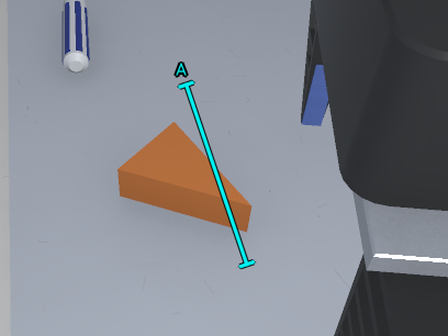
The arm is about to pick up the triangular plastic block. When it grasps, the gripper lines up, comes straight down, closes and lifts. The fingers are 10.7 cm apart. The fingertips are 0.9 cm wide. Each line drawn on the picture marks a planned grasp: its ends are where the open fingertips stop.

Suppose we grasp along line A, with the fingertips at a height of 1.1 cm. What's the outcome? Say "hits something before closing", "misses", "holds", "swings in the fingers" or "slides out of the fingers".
holds
